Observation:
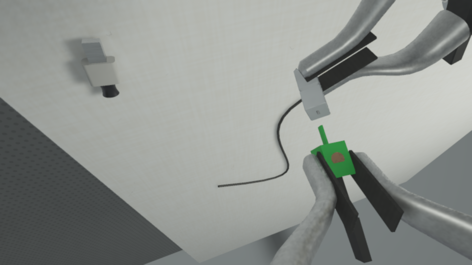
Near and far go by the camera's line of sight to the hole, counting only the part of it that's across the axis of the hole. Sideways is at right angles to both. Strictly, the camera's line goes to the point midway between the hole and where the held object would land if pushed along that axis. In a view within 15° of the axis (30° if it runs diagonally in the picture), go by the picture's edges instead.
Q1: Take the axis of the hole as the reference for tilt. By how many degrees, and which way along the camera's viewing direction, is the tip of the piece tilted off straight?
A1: 14.8° toward the camera

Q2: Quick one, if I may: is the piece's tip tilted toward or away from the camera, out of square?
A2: Toward

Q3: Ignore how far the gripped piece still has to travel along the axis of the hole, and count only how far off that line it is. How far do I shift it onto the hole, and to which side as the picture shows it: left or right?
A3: 1.0 mm to the right

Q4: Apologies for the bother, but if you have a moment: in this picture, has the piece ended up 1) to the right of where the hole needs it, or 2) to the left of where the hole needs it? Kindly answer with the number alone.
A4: 2
